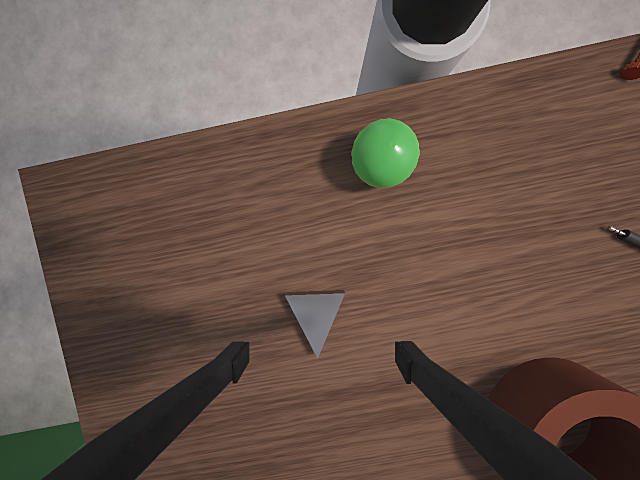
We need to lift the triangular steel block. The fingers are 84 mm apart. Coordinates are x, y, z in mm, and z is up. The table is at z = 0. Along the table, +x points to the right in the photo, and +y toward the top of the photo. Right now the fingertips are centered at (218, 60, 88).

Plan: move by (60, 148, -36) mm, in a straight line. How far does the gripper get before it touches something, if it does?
All the way

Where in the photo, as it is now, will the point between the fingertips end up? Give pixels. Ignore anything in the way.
(410, 116)
